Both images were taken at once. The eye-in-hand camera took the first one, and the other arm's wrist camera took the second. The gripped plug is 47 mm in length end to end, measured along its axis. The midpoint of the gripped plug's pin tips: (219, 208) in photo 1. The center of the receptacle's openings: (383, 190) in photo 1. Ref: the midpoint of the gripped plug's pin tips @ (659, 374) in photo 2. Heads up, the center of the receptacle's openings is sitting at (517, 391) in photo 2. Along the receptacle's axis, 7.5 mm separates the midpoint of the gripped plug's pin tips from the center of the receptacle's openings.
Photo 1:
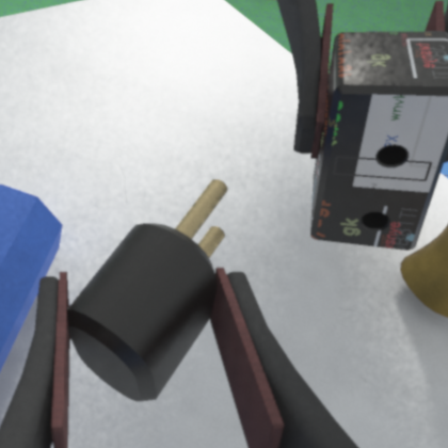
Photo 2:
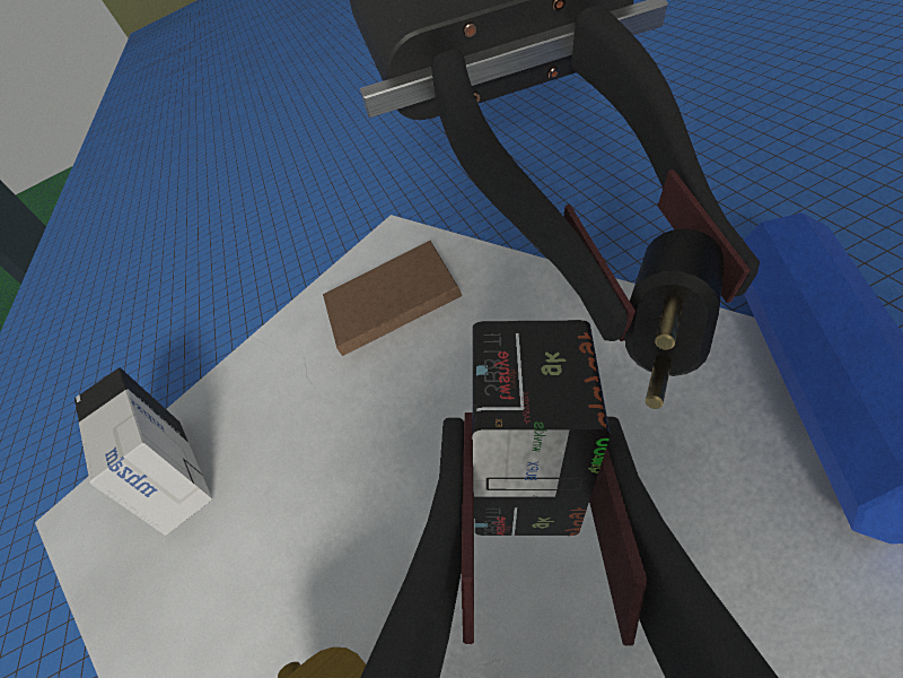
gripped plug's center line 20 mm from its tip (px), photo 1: (174, 269)
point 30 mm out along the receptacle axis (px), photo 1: (392, 291)
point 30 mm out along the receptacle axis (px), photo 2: (510, 298)
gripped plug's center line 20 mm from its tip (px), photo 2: (669, 328)
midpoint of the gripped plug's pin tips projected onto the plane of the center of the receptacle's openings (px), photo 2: (665, 400)
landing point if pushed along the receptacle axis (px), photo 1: (223, 189)
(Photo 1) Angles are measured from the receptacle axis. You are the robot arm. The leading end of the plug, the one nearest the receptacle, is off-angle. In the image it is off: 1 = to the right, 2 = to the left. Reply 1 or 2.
1
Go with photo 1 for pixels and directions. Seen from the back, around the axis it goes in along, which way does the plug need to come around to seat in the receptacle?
Counterclockwise
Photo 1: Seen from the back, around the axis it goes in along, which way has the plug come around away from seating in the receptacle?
Clockwise
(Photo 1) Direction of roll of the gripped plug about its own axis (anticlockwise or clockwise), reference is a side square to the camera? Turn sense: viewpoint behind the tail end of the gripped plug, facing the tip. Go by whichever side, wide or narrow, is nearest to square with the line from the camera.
anticlockwise
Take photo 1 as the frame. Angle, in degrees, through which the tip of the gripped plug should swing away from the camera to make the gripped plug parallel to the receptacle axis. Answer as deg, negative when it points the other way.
11
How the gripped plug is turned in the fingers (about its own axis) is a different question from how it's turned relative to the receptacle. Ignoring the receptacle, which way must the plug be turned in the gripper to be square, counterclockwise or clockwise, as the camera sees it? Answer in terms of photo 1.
It must be turned clockwise in the gripper.
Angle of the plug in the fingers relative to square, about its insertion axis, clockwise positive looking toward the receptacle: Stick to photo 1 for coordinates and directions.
-10°
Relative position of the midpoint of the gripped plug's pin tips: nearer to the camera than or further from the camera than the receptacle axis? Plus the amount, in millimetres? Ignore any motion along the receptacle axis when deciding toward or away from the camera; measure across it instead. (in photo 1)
2.3 mm further
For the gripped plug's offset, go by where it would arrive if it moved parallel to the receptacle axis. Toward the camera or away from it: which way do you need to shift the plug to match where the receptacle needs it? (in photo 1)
Toward
